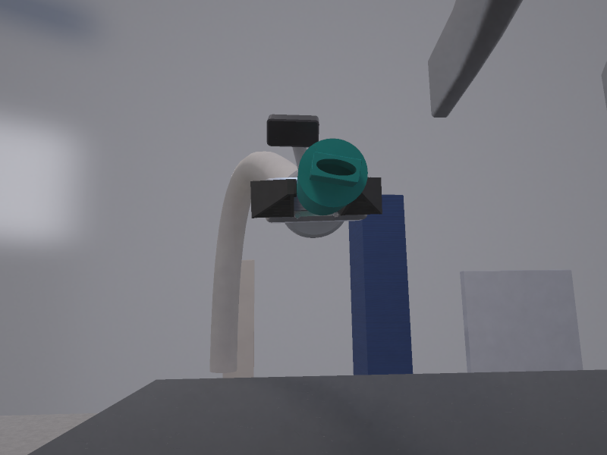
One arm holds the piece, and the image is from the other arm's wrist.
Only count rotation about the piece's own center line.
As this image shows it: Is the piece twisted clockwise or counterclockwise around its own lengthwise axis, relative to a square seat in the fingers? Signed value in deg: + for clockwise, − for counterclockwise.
11.2
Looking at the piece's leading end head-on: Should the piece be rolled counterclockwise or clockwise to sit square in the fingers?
counterclockwise
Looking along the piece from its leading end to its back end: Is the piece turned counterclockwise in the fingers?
no
